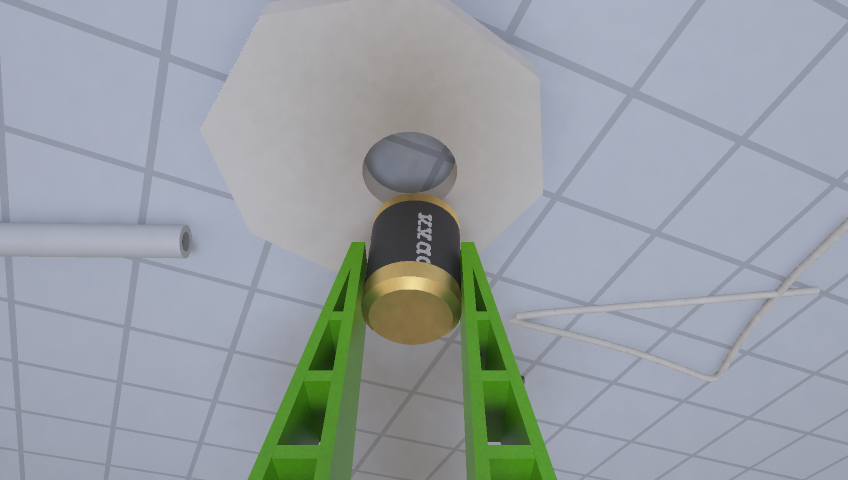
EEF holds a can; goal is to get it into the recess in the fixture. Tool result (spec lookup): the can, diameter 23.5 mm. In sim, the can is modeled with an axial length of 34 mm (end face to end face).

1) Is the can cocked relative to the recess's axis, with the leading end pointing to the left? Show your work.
Leading end at (416, 222)
30 mm back along its center line: (411, 303)
If it were straight, that would be at (417, 305)
The difference has a component of 5.4 px to the left
At about 4.22 px/mm, that's 5.4 / 4.22 = 1.3 mm
Its tail end leans asin(1.3 / 30) = 2° that way, so its leading end points to the right
Final answer: No

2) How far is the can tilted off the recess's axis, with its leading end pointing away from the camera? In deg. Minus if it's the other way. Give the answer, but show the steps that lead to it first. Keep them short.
If it were straight, the can would be seen about 41° from end-on
It's seen about 40° from end-on
Its tail end leans 41 - 40 = 1° nearer to the camera, so its leading end points further from the camera
Final answer: 1

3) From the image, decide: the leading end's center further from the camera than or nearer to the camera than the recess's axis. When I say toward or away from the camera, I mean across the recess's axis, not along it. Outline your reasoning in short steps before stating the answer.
Leading end at (416, 222), recess at (409, 172)
Gap along the axis ≈ 7.1 mm
Pushed straight in, it lands at (416, 206)
Its miss has a component of 33.7 px further from the camera
Scale that way ≈ 2.87 px/mm
Offset = 33.7 / 2.87 = 11.7 mm
Final answer: Further

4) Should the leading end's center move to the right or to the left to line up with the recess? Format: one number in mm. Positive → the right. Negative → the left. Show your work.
Leading end at (416, 222), recess at (409, 172)
Gap along the axis ≈ 7.1 mm
Pushed straight in, it lands at (416, 206)
Its miss has a component of 6.8 px to the right
Scale that way ≈ 3.6 px/mm
Offset = 6.8 / 3.6 = 1.9 mm
Final answer: -1.9

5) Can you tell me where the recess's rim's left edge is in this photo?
(362, 172)

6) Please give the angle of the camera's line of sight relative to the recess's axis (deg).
36 degrees

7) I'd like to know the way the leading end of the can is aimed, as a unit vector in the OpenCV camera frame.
[0.02, -0.66, 0.75]
